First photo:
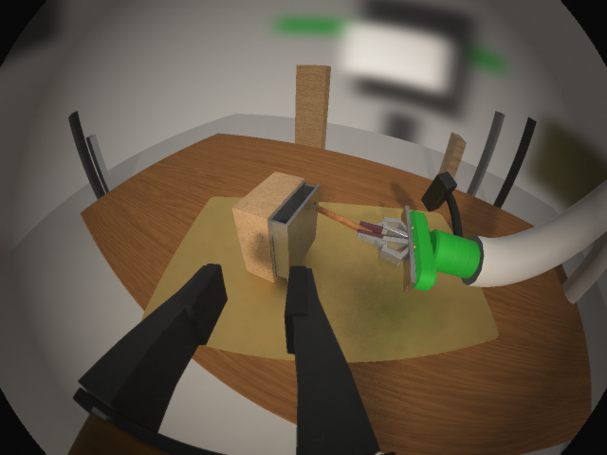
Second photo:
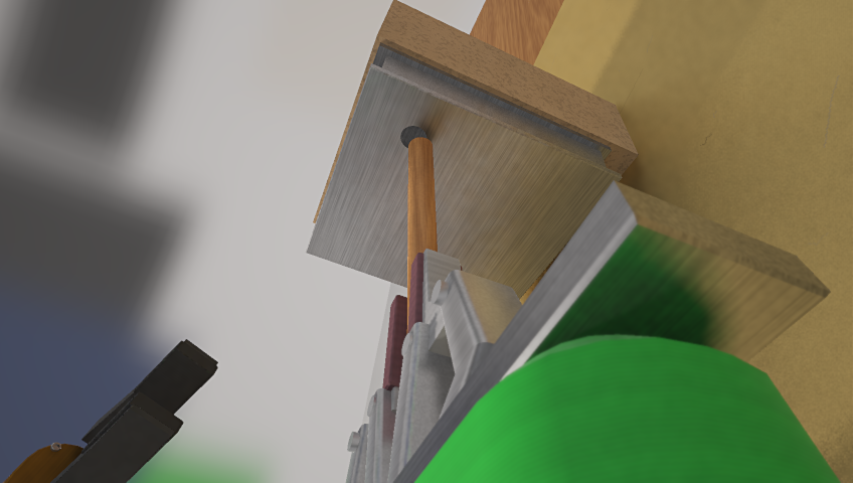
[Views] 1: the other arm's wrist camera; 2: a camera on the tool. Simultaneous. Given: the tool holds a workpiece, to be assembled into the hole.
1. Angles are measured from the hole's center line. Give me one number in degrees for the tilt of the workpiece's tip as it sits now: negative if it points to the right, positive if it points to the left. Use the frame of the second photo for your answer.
+7°
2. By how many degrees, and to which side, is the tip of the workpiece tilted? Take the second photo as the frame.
7° to the left
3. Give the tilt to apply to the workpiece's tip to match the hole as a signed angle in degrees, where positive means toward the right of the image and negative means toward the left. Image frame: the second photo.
+7°
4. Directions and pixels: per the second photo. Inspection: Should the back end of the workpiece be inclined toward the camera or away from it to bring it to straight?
The back end should be inclined 6° toward the camera.
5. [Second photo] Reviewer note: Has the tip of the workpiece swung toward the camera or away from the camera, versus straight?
The tip has swung 6° toward the camera.
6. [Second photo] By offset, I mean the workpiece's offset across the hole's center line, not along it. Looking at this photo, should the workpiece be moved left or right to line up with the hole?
It should be moved left.
